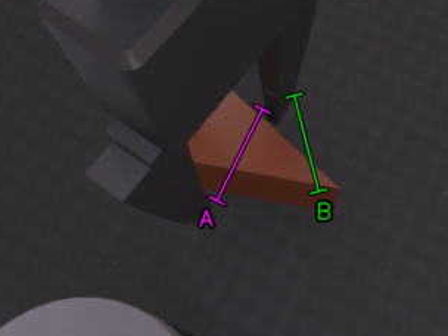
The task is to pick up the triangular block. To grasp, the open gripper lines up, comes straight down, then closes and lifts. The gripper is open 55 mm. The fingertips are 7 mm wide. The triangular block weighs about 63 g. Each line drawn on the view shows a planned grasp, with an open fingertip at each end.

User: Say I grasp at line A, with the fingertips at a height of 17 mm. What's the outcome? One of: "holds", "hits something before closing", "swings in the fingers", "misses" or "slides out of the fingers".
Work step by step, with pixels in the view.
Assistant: Open fingertips: [216, 200] and [262, 109]
Way in: clear.
The fingers overlap it by 23 mm from their tips.
Width at the pads: 35 mm
Once gripped, the pads press on it about 15° from head-on.
Weight: about 63 g
Center of mass: [246, 156], 5 mm horizontally from the middle of where it's gripped
The pads can hold that.
Answer: holds
